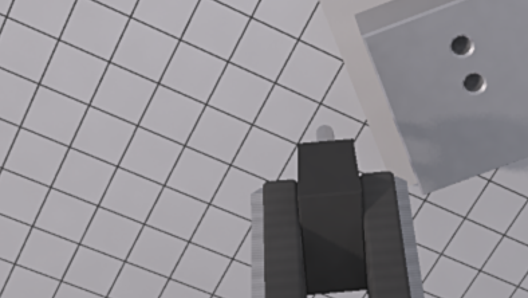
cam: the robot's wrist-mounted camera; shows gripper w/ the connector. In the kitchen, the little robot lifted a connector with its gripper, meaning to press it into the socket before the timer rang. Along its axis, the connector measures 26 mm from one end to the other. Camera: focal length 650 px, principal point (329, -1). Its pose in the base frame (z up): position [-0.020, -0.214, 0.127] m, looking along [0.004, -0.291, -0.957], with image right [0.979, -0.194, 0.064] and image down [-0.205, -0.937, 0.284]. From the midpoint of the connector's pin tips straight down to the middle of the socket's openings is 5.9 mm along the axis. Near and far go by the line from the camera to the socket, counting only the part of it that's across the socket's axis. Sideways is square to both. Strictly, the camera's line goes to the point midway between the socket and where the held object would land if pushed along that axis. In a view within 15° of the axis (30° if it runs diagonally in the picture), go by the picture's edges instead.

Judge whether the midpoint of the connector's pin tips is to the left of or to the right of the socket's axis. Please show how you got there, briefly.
Tip at (326, 152), socket at (468, 65)
Gap along the axis ≈ 5.9 mm
Pushed straight in, it lands at (324, 136)
Its miss has a component of 159.6 px left
Scale that way ≈ 5.35 px/mm
Offset = 159.6 / 5.35 = 29.8 mm
Final answer: Left

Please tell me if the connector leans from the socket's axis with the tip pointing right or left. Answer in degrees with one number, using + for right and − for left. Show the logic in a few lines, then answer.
Tip at (326, 152)
20 mm back along its center line: (331, 221)
If it were straight, that would be at (334, 220)
The difference has a component of 2.7 px left
At about 6.6 px/mm, that's 2.7 / 6.6 = 0.4 mm
Its tail end leans asin(0.4 / 20) = 1° that way, so its tip points right
Final answer: 1

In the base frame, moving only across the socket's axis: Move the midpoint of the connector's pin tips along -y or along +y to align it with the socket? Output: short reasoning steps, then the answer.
Move right ≈ 29.8 mm, along [0.99, 0.16, 0.00]
Move to the far side ≈ -3.7 mm, along [0.16, -0.99, 0.00]
y: 29.8 × 0.16 + -3.7 × -0.99 = 8.4 mm
Final answer: +y

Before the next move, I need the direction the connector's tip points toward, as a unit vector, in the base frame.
[0.02, 0.01, -1.00]

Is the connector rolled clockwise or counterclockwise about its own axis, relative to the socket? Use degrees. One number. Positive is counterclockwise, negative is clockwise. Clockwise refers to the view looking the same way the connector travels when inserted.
-17

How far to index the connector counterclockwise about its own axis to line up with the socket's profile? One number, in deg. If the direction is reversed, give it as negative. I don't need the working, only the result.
17

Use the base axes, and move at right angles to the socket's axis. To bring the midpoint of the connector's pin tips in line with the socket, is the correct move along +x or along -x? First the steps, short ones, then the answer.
Move right ≈ 29.8 mm, along [0.99, 0.16, 0.00]
Move to the far side ≈ -3.7 mm, along [0.16, -0.99, 0.00]
x: 29.8 × 0.99 + -3.7 × 0.16 = 28.9 mm
Final answer: +x

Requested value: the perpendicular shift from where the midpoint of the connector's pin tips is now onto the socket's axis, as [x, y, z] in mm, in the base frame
[28.9, 8.3, 0.0]

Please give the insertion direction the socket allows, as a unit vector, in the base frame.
[0.00, 0.00, -1.00]

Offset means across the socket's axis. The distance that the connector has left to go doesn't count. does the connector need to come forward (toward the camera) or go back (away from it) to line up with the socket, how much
forward, 3.7 mm

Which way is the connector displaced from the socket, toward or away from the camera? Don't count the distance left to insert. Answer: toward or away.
away

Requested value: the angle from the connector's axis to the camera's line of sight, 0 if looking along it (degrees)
30

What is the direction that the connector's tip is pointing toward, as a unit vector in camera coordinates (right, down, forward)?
[-0.05, -0.29, 0.95]

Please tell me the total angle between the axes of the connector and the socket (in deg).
1
